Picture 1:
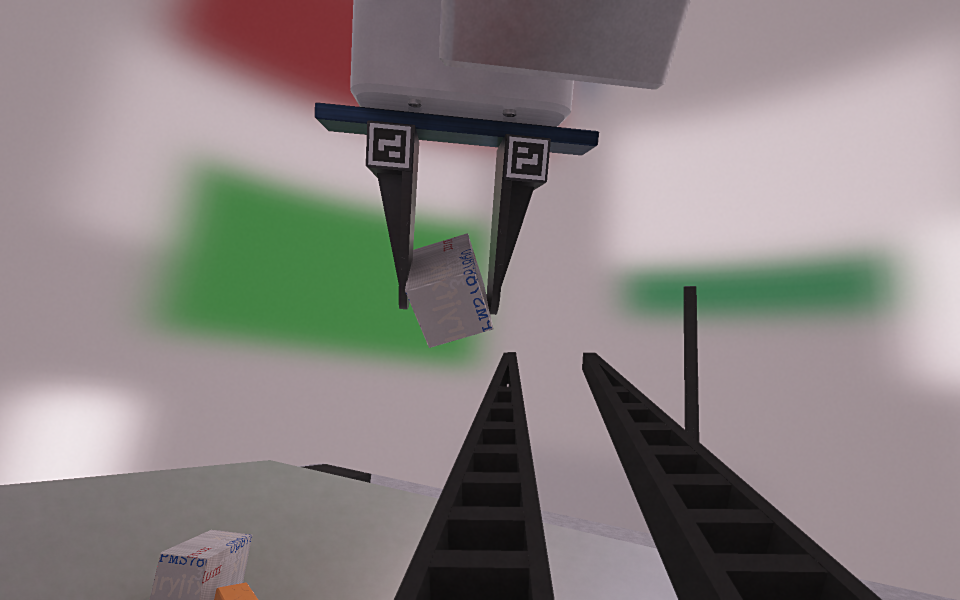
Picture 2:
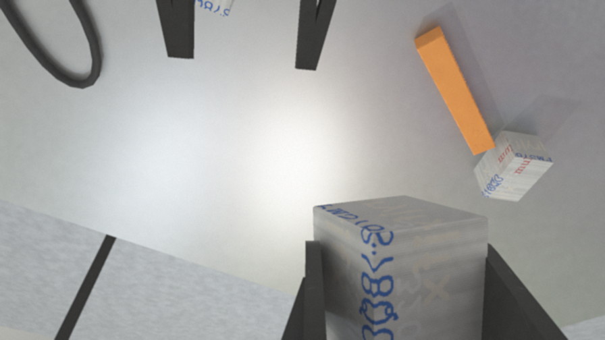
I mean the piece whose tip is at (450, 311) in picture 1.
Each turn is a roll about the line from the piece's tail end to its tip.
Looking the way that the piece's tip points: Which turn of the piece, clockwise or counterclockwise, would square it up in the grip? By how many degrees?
22 degrees counterclockwise
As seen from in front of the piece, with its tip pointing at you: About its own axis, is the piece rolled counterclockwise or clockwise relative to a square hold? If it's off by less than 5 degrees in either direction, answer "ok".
Counterclockwise
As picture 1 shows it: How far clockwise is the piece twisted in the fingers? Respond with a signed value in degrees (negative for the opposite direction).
-22
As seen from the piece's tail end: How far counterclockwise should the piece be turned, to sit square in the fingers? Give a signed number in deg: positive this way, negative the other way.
+22
